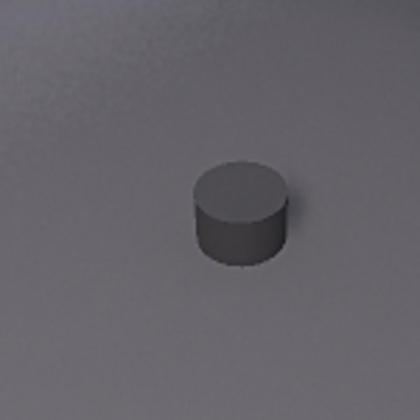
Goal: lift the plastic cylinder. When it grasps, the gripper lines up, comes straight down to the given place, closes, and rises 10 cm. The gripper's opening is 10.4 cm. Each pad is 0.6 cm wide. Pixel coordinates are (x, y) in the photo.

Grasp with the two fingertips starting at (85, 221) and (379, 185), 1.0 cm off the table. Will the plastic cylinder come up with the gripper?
Yes.
